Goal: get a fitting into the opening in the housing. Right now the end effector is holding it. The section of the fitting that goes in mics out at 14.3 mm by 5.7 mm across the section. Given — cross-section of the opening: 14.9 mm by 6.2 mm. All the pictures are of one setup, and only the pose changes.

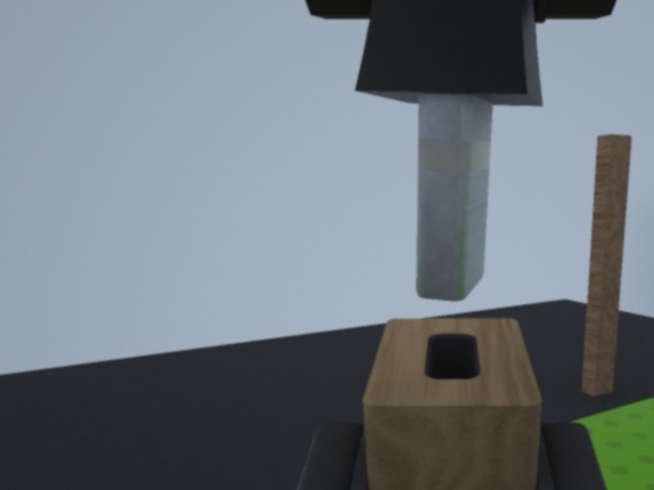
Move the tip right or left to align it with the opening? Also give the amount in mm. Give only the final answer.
0.0 mm

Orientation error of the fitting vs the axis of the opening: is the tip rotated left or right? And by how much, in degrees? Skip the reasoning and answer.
2.0° left

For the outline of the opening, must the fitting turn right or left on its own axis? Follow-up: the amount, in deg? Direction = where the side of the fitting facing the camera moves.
13.1° right

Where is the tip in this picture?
(452, 286)

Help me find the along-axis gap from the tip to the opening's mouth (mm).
11.2

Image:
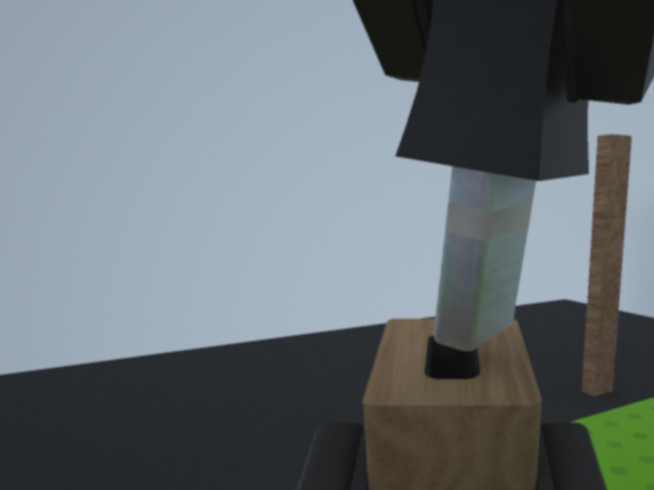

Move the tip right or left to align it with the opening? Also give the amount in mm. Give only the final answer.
3.0 mm left

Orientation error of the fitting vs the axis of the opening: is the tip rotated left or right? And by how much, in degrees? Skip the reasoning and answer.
6.6° left

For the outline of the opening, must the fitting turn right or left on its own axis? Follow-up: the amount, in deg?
28.4° right

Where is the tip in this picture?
(474, 331)

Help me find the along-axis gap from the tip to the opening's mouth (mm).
4.2

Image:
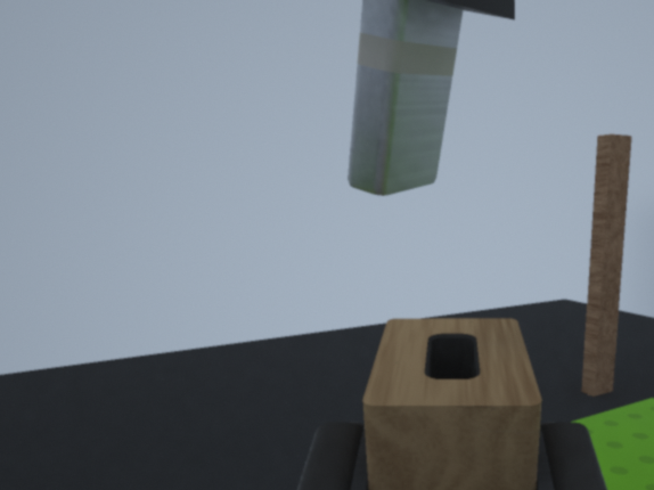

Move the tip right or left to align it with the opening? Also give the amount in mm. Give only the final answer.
7.3 mm right

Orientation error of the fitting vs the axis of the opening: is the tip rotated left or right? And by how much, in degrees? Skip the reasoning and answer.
9.5° left

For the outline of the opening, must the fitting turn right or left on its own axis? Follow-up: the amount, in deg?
28.2° right

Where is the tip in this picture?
(394, 183)

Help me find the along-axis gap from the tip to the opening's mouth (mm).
22.1

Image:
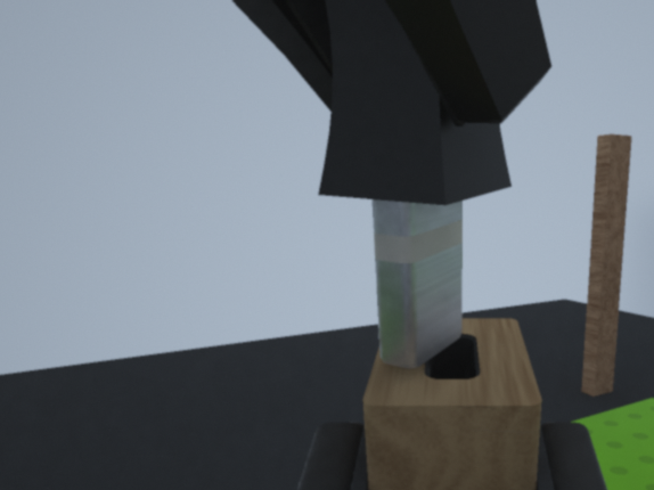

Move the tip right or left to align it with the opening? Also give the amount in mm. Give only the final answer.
3.9 mm right

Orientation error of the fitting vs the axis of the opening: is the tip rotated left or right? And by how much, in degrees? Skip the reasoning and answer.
0.0°

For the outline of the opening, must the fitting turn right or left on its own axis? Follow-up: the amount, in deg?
27.9° right

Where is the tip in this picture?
(423, 347)

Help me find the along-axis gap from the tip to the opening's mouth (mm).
0.9

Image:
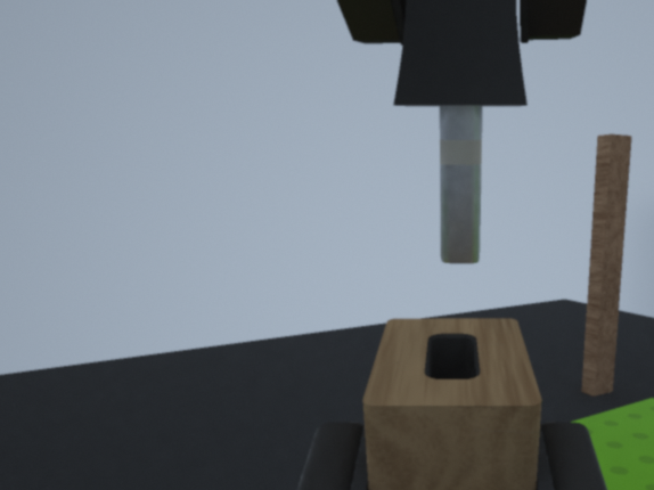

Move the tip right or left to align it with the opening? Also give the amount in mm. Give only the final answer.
1.3 mm left

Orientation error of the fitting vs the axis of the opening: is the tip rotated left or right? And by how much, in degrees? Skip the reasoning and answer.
0.0°

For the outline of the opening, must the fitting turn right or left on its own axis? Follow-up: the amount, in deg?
2.9° right

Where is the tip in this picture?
(461, 252)

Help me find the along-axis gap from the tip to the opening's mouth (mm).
10.6

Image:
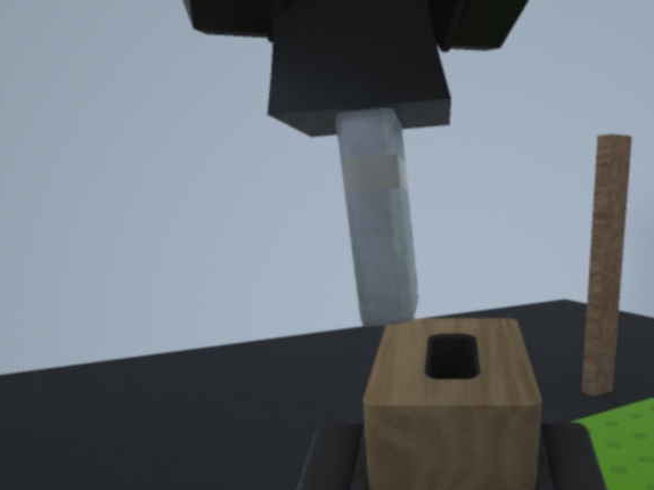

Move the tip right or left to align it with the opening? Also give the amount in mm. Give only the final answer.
7.3 mm right

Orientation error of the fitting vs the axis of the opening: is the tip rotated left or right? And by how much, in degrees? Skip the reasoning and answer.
4.3° right

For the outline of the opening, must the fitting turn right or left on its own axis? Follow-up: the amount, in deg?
1.1° left

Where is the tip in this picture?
(392, 312)

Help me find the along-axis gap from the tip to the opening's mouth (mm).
9.3

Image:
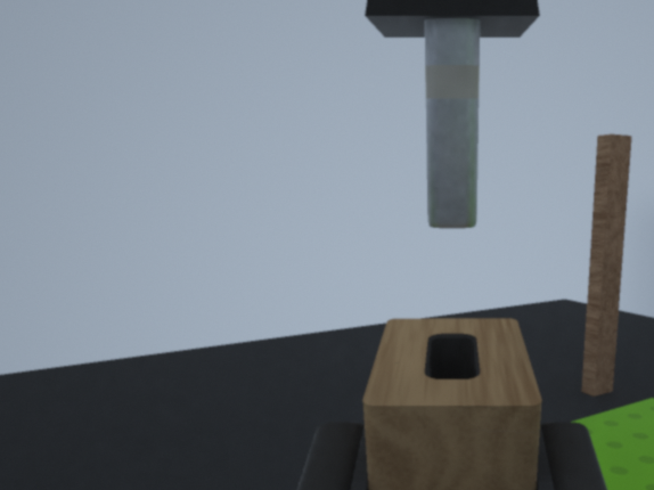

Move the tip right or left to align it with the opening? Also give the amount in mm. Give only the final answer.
0.0 mm

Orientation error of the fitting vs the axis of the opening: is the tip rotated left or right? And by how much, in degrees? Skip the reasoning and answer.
0.0°

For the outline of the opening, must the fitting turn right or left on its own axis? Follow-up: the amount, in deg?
0.0°

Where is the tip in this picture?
(452, 217)

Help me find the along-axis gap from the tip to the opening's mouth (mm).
18.5

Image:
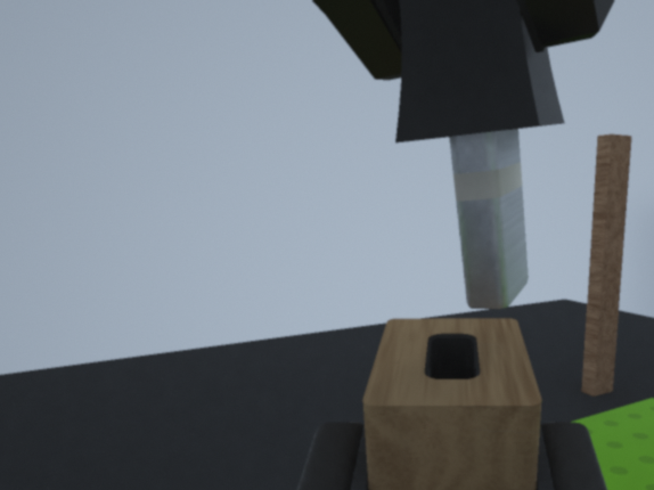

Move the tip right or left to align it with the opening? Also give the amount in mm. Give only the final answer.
6.3 mm left

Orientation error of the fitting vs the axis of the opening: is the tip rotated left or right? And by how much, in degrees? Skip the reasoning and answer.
6.4° right

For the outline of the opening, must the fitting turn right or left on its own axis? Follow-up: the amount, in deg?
18.7° right

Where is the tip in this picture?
(499, 294)

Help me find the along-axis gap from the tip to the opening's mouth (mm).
7.6
